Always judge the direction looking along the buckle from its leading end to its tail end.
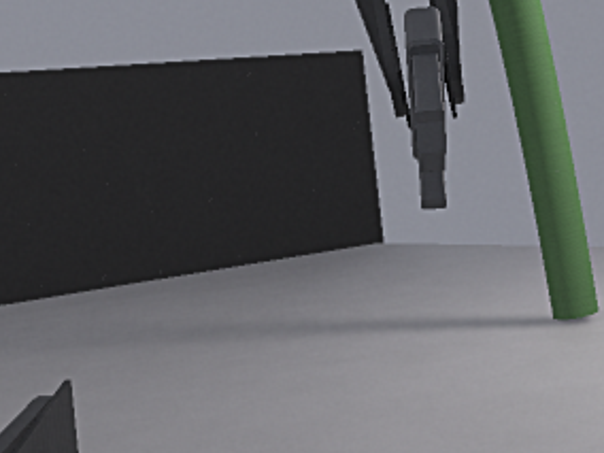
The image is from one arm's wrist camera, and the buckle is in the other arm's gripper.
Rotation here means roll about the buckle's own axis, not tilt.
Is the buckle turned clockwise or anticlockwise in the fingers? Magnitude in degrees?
clockwise, 6 degrees
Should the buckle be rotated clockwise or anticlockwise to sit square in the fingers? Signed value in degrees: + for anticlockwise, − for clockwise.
+6
